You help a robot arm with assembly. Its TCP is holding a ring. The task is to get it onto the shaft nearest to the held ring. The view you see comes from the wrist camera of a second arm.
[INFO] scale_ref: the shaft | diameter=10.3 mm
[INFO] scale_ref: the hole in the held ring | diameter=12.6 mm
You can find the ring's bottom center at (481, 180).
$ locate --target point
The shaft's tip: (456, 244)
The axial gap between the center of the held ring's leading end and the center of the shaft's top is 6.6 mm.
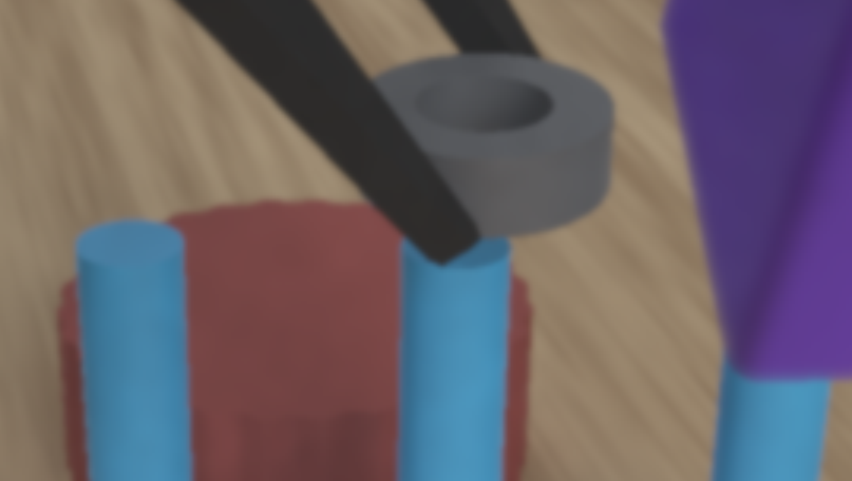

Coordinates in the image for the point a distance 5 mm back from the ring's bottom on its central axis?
(483, 131)

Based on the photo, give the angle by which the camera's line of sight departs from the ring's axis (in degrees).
64

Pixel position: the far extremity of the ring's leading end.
(482, 127)

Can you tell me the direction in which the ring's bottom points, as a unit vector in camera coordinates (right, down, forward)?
[0.03, 0.88, 0.47]

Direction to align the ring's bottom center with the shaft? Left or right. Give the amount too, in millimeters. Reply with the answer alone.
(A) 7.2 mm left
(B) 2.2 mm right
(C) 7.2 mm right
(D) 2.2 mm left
D

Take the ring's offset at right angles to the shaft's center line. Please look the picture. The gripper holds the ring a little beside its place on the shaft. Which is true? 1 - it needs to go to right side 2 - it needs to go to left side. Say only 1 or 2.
2

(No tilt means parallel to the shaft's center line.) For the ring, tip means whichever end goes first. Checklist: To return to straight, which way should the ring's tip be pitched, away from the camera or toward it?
The tip should be pitched 2° toward the camera.

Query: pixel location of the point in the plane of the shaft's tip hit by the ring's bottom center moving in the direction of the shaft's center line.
(479, 244)
